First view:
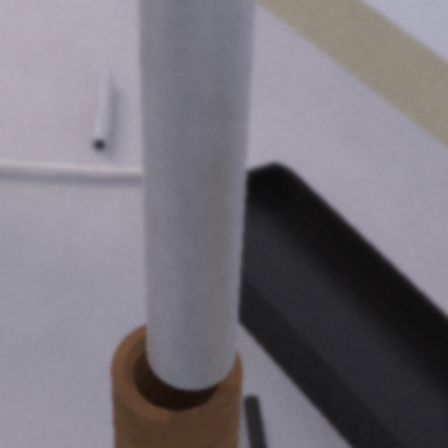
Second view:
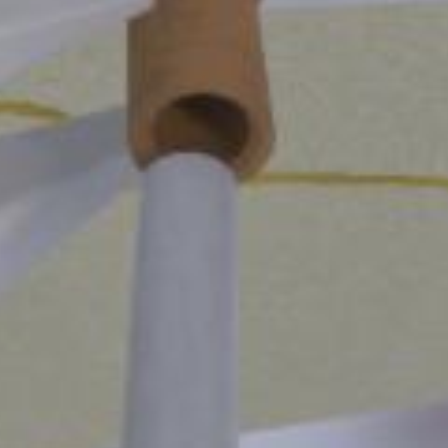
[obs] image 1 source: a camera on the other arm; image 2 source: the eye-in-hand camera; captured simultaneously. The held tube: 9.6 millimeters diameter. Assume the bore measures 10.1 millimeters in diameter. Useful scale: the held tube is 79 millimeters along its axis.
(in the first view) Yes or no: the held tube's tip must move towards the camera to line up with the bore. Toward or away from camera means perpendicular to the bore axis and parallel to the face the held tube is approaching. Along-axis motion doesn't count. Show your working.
The first view: tip at (191, 351), bore at (176, 367)
The second view: tip at (188, 188), bore at (201, 138)
Let g be the gap along the axis, d the offset away from the first view's camera, and s the offset to the right in the first view
s ≈ 1.6 mm
In the first view it looks 1.6 mm out along the axis: 0.67 g + 0.74 d - 0.01 s = 1.6
In the second view it looks 4.8 mm out along the axis: 0.64 g - 0.24 d + 0.73 s = 4.8
Solving: g = 4.8 mm, d = -2.2 mm
Answer: no

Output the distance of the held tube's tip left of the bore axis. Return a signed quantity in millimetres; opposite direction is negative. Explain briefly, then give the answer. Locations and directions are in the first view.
Tip at (191, 351), bore at (176, 367)
Gap along the axis ≈ 4.9 mm
Pushed straight in, it lands at (190, 383)
Its miss has a component of 13.8 px right
Scale that way ≈ 8.89 px/mm
Offset = 13.8 / 8.89 = 1.6 mm
Answer: -1.6
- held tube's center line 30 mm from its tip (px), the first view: (194, 122)
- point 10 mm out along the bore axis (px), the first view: (177, 300)
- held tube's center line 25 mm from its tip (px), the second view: (181, 396)
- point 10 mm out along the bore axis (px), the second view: (206, 207)
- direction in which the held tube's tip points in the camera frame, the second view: [0.05, -0.55, 0.83]
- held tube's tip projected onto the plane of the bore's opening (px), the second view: (186, 156)

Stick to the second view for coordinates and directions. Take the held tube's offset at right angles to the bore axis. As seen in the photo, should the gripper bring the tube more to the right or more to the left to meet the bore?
It should bring it more to the right.

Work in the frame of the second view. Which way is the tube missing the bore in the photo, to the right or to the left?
It's missing it to the left.
